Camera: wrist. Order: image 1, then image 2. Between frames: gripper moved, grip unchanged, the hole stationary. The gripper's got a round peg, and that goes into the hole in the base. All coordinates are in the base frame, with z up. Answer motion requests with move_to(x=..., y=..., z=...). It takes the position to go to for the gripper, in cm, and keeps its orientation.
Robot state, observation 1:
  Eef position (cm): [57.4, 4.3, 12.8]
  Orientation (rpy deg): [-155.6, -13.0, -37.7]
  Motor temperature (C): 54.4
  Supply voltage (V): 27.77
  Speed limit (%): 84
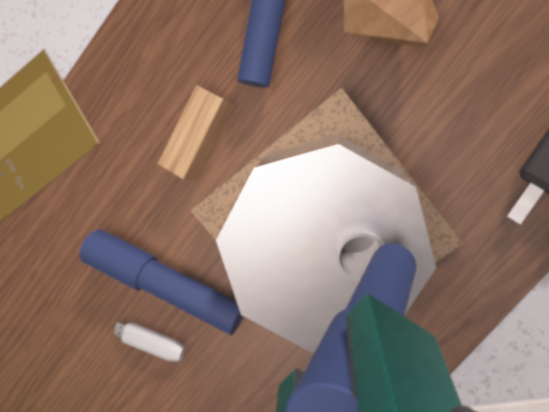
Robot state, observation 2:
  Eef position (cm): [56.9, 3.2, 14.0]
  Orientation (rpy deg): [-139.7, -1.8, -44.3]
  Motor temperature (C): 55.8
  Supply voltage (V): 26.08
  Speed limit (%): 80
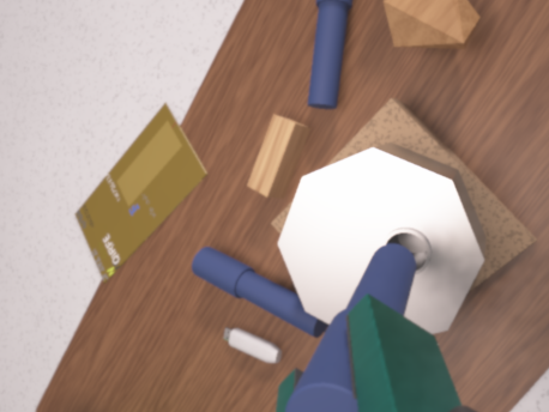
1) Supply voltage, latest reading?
26.08 V
